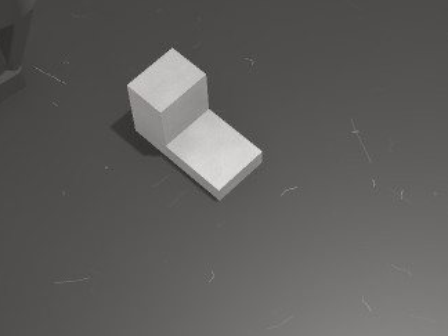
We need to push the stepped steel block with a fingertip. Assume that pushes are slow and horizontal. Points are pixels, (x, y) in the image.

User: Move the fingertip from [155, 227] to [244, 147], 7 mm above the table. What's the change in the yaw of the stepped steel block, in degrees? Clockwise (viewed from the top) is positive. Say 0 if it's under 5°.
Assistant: -45
